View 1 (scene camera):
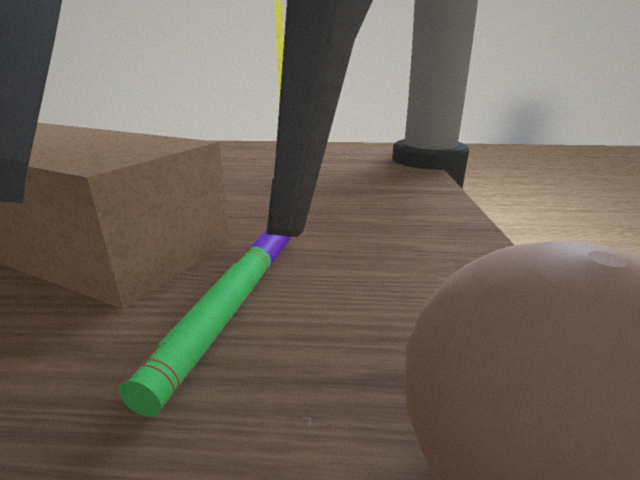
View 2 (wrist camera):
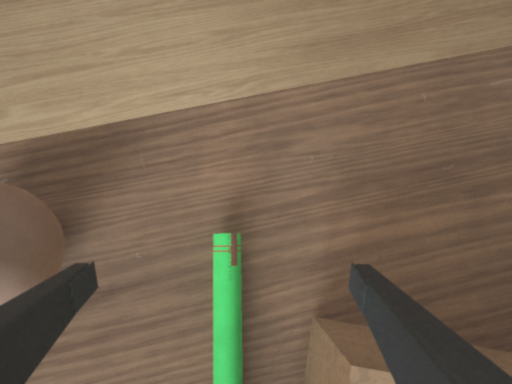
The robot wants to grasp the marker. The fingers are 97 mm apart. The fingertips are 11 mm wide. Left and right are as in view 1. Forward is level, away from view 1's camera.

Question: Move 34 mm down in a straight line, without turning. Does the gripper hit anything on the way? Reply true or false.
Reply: false
